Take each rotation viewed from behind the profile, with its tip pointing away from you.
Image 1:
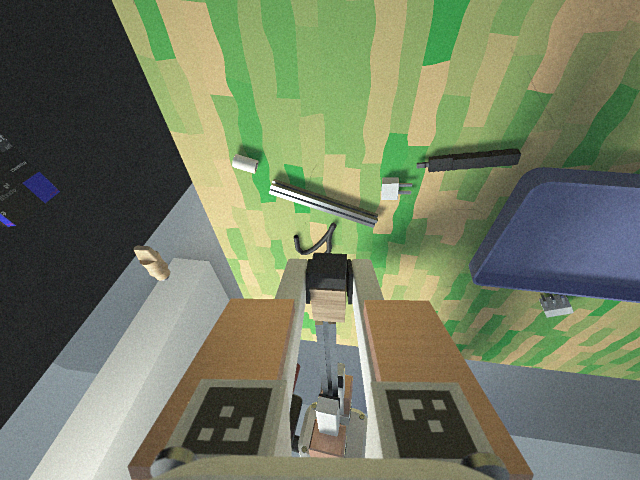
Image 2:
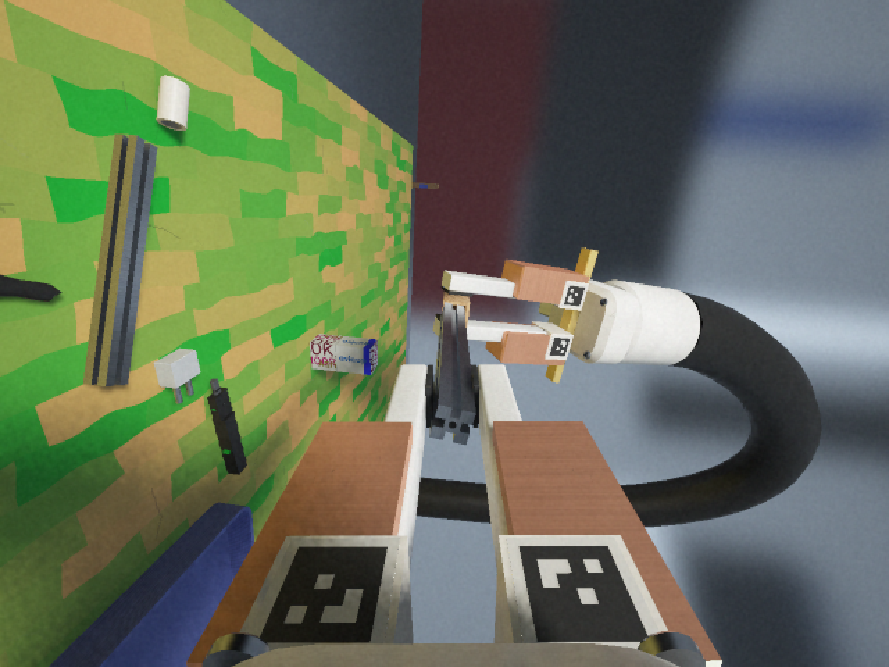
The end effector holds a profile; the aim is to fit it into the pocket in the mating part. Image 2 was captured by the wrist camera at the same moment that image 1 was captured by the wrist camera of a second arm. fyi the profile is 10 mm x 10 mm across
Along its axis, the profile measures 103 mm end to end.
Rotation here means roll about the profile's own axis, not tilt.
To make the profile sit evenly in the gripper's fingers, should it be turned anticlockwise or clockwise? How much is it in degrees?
15 deg anticlockwise
